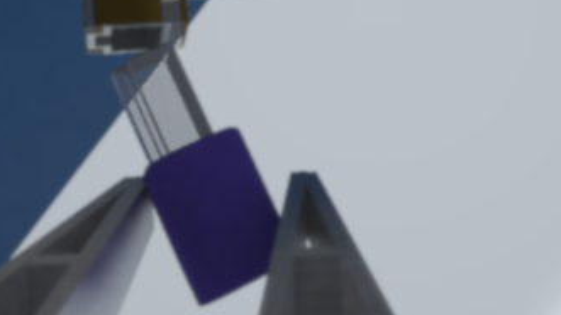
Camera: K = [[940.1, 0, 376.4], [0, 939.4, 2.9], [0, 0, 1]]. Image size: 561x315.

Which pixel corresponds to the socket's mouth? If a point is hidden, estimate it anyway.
[136, 38]
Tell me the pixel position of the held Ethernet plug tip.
[146, 59]
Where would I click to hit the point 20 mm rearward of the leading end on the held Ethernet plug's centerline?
[202, 182]
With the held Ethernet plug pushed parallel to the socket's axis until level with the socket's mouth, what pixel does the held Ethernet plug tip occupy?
[145, 45]
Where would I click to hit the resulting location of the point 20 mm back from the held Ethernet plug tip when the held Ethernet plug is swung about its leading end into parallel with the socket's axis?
[155, 195]
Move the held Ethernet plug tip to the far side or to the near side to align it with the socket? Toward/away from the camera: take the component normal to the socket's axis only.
Near side
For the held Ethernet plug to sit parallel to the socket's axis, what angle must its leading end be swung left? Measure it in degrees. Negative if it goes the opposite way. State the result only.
-20
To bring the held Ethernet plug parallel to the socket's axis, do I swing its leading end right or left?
Right
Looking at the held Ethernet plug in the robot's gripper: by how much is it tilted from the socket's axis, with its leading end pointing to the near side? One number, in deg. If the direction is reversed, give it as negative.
2
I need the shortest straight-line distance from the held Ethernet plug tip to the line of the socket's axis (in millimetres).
4.2
